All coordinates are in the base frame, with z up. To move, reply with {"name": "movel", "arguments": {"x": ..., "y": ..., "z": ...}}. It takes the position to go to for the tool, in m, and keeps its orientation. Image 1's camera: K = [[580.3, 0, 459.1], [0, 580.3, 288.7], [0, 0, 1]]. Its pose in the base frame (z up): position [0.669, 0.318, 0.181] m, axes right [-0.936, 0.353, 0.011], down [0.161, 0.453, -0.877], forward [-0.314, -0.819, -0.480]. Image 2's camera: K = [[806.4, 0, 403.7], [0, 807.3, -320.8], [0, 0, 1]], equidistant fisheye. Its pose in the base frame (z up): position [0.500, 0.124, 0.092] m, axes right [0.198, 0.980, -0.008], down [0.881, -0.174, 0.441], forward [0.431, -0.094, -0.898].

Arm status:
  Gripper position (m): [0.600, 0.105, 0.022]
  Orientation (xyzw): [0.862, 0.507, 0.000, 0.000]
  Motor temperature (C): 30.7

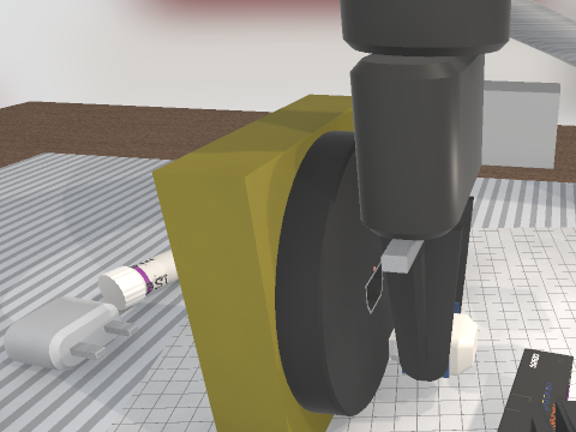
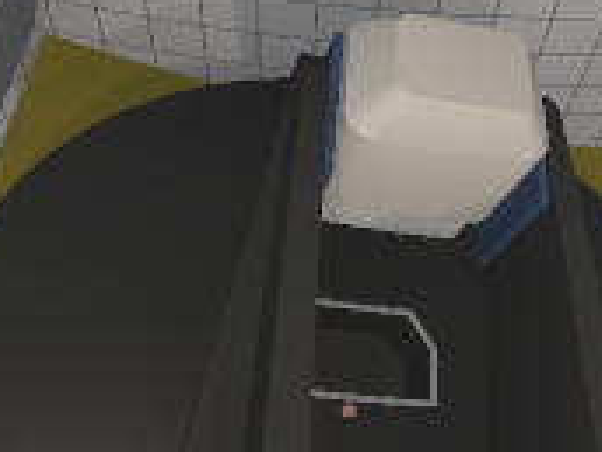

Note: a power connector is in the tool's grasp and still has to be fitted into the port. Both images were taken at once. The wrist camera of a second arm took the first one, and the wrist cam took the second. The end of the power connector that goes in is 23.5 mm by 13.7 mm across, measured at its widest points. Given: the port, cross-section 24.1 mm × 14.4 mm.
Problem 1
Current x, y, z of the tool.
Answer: [0.600, 0.105, 0.022]
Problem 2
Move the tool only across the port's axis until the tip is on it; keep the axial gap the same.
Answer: {"name": "movel", "arguments": {"x": 0.600, "y": 0.104, "z": 0.047}}
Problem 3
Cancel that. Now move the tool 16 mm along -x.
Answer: {"name": "movel", "arguments": {"x": 0.584, "y": 0.105, "z": 0.022}}
